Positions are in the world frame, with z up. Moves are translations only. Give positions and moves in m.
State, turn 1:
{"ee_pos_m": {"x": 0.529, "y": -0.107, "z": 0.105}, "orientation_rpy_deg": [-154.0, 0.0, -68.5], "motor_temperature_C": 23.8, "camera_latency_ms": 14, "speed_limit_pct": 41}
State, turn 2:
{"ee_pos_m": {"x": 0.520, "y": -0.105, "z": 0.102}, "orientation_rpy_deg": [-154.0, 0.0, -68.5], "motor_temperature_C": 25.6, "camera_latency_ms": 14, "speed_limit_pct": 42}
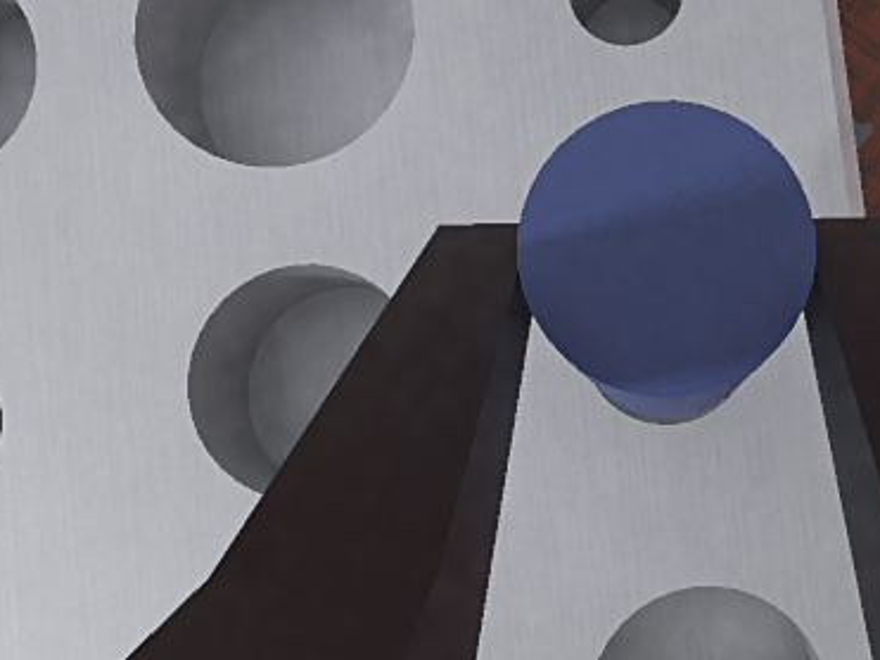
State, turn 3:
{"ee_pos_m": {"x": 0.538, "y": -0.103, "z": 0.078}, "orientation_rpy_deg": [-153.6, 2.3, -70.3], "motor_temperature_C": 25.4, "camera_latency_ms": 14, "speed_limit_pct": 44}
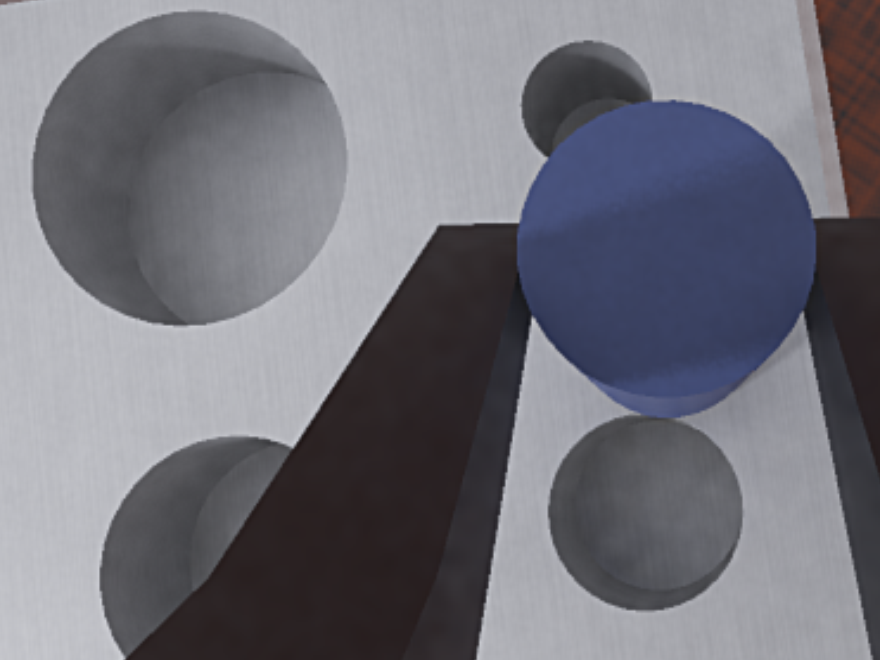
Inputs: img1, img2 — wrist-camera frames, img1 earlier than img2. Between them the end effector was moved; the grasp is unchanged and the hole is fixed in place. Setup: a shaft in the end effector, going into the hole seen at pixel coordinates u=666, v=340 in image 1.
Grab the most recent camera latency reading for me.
14 ms
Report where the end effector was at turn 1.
{"x": 0.529, "y": -0.107, "z": 0.105}
